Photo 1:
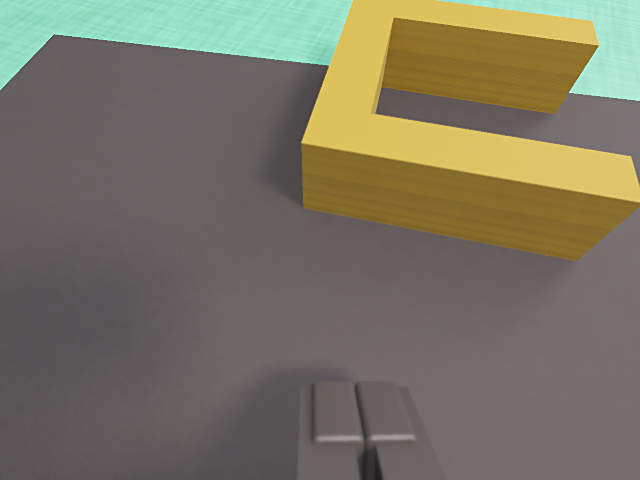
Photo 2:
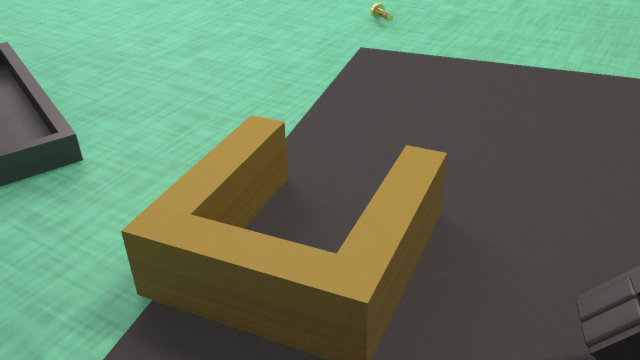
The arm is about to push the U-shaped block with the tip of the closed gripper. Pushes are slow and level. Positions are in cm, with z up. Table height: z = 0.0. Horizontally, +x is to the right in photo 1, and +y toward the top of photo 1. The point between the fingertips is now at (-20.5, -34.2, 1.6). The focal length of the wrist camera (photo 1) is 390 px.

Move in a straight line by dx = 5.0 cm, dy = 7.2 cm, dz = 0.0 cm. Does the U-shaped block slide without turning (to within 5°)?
No.

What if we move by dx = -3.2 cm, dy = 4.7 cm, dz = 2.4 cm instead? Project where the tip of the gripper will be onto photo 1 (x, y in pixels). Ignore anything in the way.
(225, 194)

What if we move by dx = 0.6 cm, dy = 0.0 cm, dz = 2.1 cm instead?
(394, 397)
